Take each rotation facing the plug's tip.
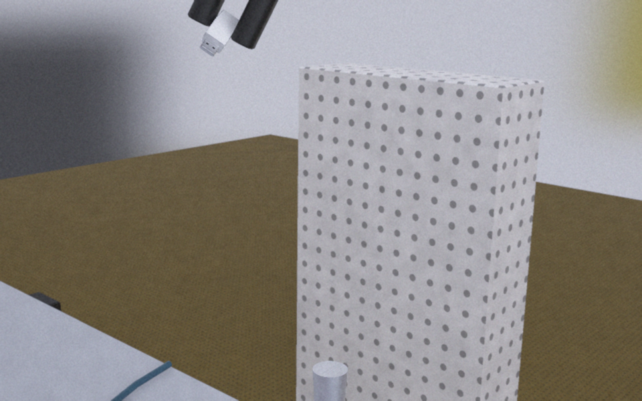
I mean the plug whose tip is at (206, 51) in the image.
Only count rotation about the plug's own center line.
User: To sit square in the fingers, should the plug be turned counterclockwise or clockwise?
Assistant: Counterclockwise
